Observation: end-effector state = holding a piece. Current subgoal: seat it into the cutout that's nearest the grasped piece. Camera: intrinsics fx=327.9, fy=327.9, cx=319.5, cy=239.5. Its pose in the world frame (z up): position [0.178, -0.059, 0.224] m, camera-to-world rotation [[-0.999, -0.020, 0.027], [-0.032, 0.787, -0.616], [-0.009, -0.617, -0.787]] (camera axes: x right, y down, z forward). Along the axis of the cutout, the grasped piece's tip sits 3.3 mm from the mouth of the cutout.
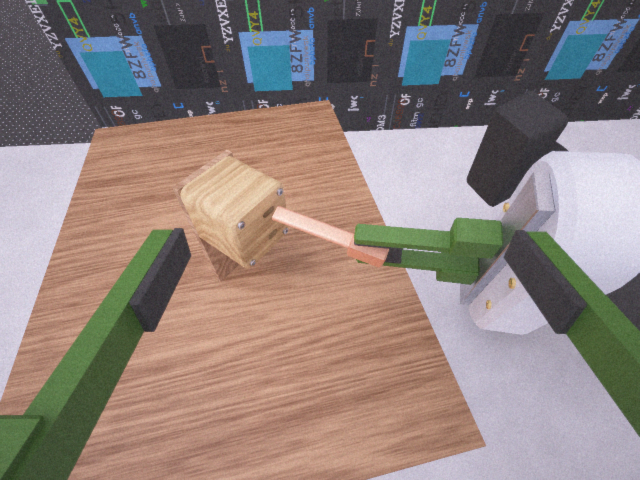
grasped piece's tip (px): (275, 212)
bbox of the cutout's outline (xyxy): [262, 205, 274, 218]
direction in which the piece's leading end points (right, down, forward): [-0.93, -0.35, 0.12]
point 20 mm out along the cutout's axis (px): (295, 227)
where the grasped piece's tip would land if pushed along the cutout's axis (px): (271, 210)

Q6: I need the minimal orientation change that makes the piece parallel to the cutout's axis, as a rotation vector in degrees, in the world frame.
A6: [4, 6, -15]

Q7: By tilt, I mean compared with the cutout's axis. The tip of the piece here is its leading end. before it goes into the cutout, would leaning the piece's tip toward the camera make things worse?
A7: yes

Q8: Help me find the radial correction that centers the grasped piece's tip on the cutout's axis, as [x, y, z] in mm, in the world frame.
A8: [1.2, 1.7, 0.3]

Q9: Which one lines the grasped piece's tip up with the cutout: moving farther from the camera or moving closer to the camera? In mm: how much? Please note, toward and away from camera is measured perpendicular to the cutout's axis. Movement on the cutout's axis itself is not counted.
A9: closer, 1.4 mm

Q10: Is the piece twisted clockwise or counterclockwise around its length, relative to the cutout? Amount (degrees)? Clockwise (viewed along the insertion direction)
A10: counterclockwise, 13°

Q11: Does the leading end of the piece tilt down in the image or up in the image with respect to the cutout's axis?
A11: down

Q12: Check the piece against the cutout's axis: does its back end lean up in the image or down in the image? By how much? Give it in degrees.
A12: up, 9°
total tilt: 17°
